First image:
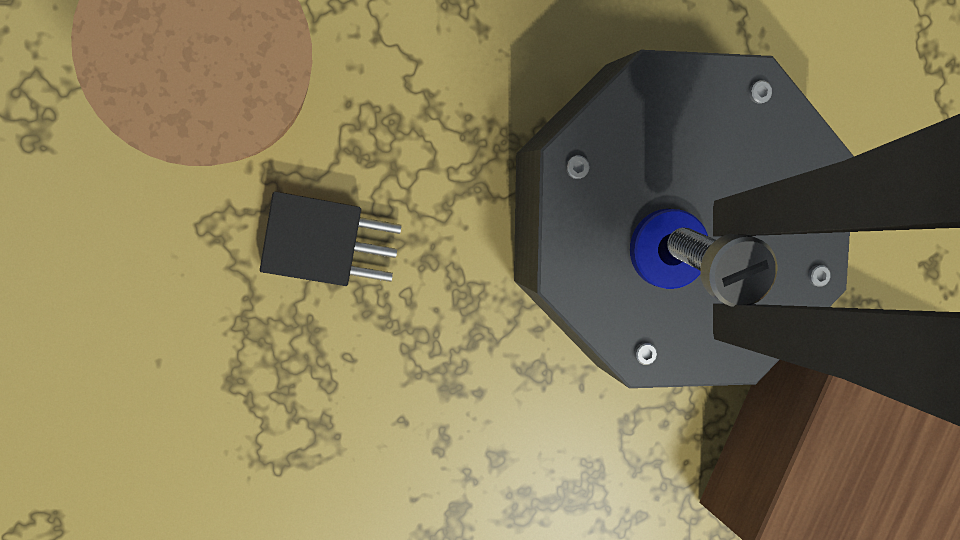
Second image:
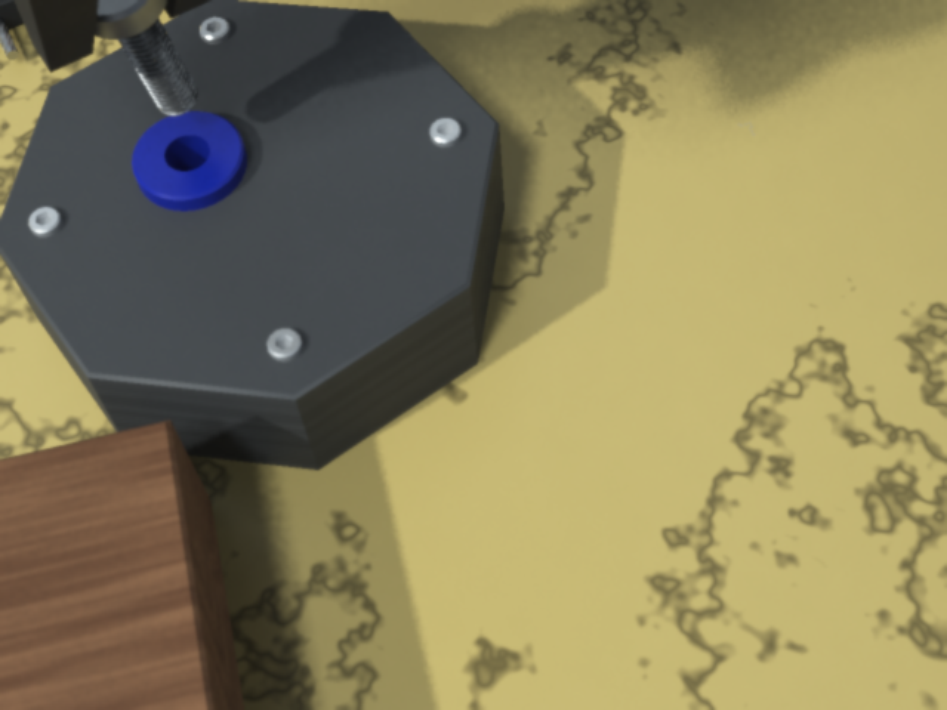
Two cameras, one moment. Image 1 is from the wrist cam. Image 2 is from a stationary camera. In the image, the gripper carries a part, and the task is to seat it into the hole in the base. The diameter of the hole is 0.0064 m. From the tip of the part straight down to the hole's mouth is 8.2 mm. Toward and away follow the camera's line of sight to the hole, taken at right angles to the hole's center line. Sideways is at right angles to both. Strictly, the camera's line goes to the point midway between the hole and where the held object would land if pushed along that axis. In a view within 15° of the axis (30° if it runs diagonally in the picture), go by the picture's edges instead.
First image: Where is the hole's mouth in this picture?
x=673, y=249
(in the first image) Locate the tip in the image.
x=681, y=242
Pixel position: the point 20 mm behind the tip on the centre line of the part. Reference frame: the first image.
x=733, y=267
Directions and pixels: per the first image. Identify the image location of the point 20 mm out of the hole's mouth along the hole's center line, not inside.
x=722, y=259
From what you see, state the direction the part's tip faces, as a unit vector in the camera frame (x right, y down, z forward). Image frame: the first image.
[-0.18, -0.23, 0.96]
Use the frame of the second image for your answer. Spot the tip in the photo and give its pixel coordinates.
x=178, y=98
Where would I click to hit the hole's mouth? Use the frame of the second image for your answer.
x=187, y=153
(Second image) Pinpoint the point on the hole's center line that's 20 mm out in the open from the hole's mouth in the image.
x=152, y=54
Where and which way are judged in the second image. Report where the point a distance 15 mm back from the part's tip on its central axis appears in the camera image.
x=138, y=28
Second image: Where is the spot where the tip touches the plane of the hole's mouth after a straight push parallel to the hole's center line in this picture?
x=191, y=137
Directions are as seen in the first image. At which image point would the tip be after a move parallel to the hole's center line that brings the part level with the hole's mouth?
x=663, y=239
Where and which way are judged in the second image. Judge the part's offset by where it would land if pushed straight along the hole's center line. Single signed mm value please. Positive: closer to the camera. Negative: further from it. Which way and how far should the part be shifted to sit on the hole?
2.5
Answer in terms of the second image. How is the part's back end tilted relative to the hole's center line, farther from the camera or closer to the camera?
closer
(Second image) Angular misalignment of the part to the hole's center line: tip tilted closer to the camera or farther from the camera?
farther
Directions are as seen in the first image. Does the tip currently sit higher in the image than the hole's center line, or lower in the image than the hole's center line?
higher
